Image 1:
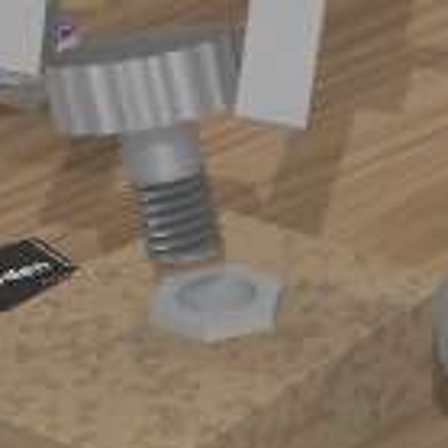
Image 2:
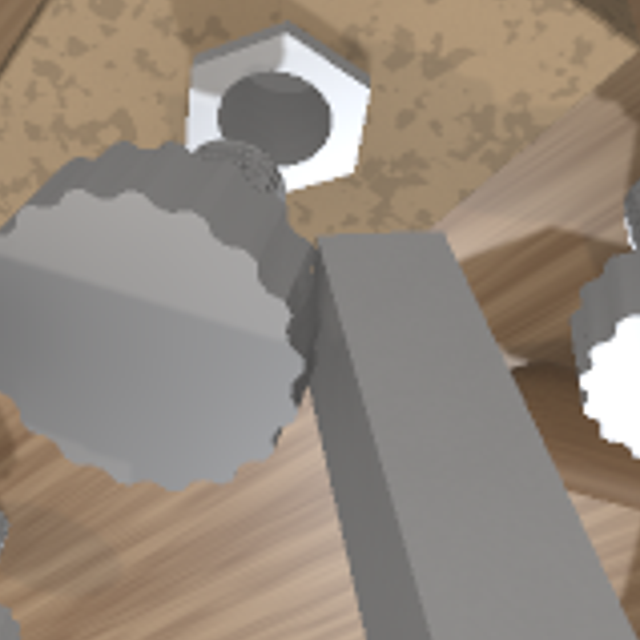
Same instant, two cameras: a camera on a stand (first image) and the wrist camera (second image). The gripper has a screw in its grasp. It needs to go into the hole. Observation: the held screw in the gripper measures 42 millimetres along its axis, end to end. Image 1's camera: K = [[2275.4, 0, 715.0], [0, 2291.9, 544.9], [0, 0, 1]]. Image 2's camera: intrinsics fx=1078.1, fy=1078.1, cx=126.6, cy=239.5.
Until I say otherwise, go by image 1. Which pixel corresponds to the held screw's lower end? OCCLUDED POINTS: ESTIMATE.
(186, 254)

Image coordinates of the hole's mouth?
(217, 294)

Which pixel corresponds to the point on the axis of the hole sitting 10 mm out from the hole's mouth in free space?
(212, 250)

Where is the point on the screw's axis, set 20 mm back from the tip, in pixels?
(164, 157)

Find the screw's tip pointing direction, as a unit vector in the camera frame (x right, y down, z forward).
[0.14, 0.91, 0.38]

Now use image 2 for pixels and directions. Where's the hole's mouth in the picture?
(274, 120)

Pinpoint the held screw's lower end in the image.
(232, 188)

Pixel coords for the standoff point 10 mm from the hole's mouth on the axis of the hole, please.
(267, 161)

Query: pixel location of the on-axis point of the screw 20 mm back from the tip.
(190, 253)

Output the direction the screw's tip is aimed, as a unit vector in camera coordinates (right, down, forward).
[0.35, -0.45, 0.82]

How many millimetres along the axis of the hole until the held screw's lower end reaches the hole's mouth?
11 mm

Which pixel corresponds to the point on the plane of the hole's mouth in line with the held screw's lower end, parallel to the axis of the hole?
(242, 141)

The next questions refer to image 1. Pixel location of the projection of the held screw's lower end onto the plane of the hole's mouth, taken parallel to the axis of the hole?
(192, 304)

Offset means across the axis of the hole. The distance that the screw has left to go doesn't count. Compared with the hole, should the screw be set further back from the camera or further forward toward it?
Further back

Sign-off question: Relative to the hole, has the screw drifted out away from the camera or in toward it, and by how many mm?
In toward the camera, 3 mm

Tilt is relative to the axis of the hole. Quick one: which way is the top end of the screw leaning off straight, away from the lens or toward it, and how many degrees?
Away from the lens, 13°

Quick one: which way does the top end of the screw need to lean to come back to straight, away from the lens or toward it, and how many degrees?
Toward the lens, 13°

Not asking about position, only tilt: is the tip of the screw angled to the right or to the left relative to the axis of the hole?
right
